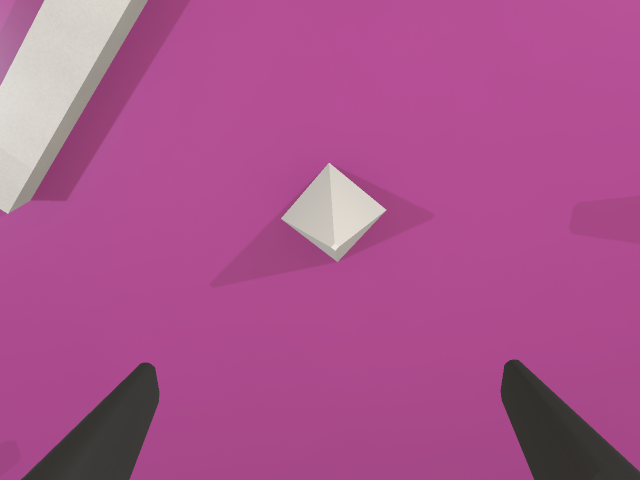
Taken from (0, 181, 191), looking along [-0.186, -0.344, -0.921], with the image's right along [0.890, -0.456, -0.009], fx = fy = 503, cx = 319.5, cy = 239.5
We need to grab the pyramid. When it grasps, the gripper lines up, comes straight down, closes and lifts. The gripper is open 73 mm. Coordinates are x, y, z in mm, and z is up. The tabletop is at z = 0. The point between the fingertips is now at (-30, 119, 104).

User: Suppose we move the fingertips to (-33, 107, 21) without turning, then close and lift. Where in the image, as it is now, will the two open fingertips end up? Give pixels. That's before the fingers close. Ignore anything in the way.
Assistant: (236, 261) and (432, 259)

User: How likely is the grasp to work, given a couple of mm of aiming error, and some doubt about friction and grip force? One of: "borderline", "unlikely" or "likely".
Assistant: unlikely

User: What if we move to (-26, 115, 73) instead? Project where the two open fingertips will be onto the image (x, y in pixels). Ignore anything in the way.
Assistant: (214, 311) and (485, 309)

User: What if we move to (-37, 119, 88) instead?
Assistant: (153, 348) and (452, 345)

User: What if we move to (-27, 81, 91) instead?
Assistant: (266, 445) and (546, 443)
